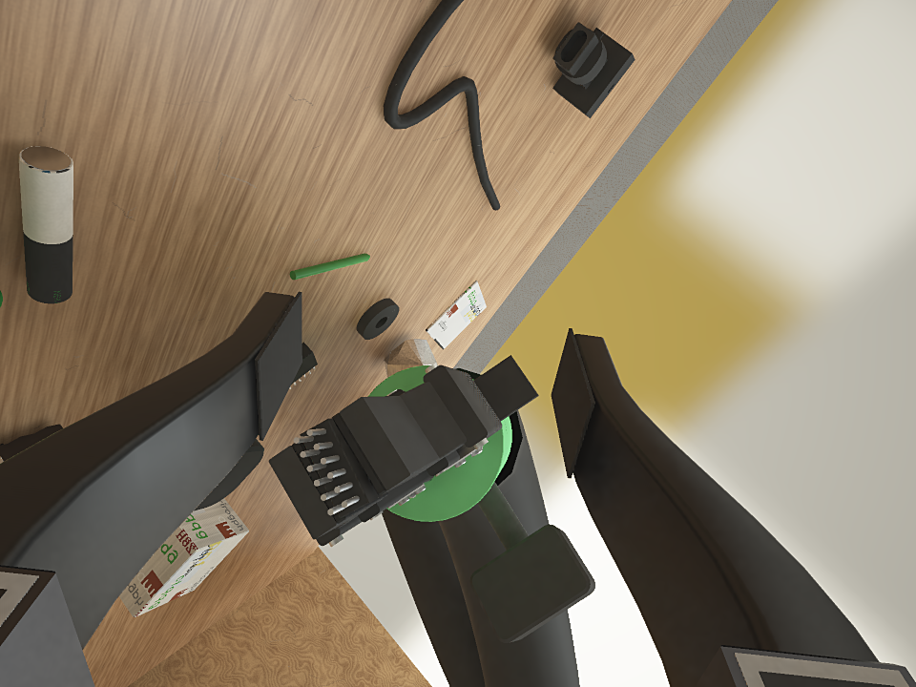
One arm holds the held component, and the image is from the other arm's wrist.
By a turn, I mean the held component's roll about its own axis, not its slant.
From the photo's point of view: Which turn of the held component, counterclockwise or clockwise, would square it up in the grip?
counterclockwise
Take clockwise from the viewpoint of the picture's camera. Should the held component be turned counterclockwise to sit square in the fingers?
yes
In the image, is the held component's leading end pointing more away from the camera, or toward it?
toward
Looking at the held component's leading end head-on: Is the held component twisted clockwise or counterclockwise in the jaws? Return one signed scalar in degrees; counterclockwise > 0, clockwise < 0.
-5.0
